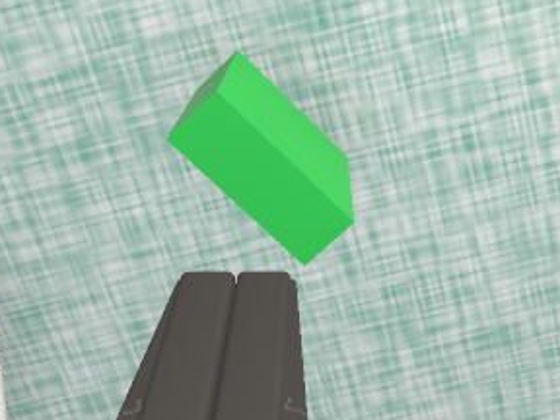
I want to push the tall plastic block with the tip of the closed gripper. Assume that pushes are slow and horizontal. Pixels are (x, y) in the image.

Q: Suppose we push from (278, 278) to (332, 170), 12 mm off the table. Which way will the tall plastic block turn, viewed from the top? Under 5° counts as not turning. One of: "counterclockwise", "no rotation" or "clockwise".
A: counterclockwise
